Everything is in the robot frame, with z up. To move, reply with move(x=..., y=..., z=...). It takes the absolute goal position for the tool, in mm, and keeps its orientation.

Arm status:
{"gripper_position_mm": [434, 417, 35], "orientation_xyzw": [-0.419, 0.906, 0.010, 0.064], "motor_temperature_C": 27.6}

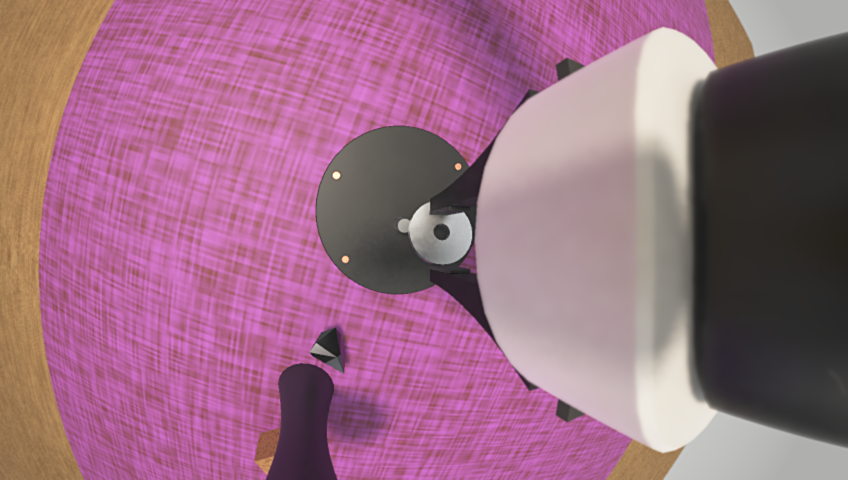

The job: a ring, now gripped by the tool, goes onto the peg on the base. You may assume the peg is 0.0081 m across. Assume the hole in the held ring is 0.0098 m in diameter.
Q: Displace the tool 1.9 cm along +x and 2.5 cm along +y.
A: move(x=453, y=442, z=35)
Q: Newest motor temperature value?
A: 27.6 C
